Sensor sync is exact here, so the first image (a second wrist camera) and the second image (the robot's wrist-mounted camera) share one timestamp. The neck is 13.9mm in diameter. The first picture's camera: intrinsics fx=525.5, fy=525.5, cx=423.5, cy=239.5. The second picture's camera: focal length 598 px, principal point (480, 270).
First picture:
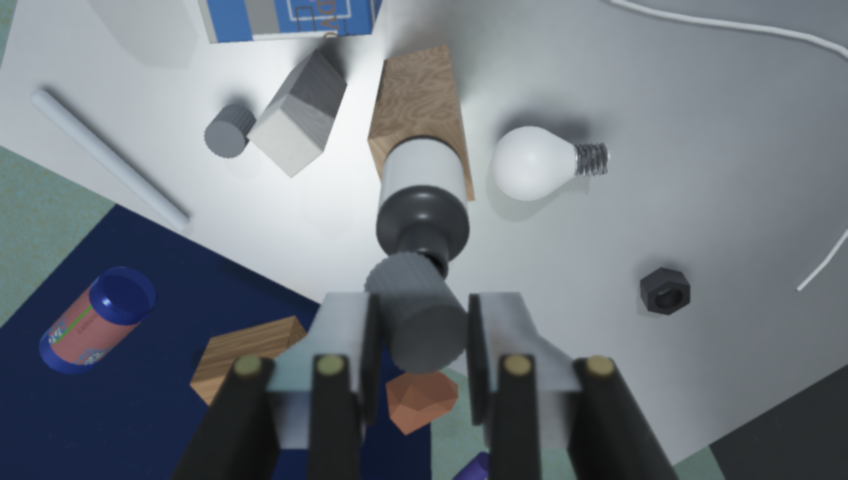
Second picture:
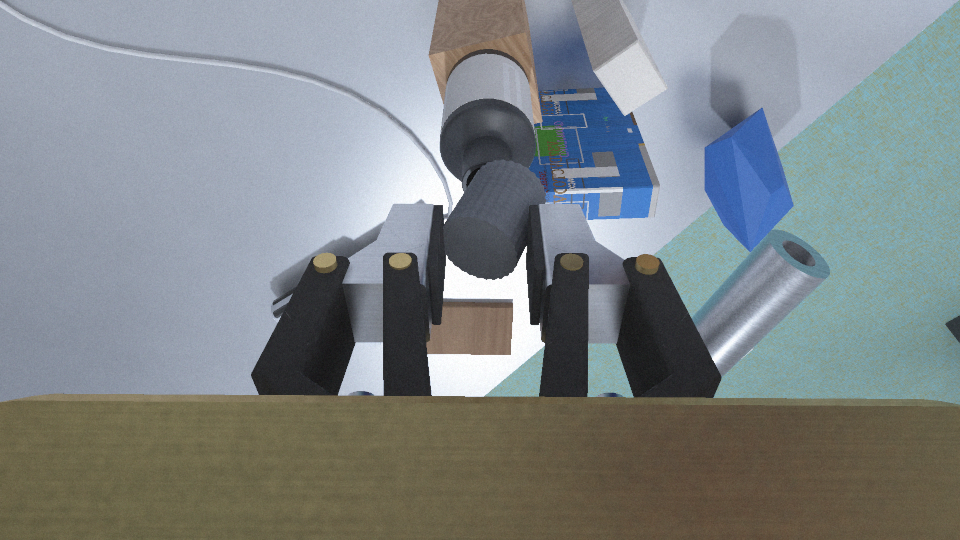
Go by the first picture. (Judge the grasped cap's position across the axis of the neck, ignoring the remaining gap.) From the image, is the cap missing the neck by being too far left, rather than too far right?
Yes
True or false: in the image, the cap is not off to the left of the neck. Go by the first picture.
False
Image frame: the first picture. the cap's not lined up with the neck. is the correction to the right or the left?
to the right
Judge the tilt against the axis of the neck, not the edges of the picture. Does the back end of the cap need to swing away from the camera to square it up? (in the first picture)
Yes
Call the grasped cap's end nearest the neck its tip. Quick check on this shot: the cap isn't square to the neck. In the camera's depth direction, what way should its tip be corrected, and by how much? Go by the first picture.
Toward the camera, 5°
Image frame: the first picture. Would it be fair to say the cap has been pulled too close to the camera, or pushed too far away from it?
pushed
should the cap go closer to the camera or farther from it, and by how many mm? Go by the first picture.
closer to the camera, 1.1 mm
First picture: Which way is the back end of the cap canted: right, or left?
It's canted right.
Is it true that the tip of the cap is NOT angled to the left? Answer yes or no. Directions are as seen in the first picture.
no
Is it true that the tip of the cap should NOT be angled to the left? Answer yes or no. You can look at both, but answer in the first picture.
yes
